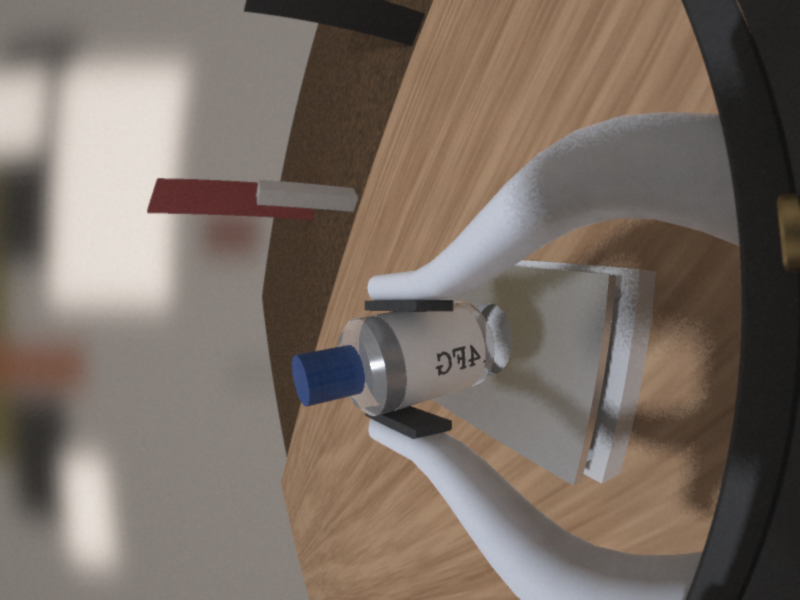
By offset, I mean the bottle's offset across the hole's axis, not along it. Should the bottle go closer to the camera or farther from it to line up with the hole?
Farther
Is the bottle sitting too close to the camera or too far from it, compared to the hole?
Too close
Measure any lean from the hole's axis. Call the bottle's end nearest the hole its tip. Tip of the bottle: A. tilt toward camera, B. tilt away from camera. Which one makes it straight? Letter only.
A
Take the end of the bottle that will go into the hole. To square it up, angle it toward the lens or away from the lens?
Toward the lens
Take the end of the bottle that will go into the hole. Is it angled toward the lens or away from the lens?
Away from the lens
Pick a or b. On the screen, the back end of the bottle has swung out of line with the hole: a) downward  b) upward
a
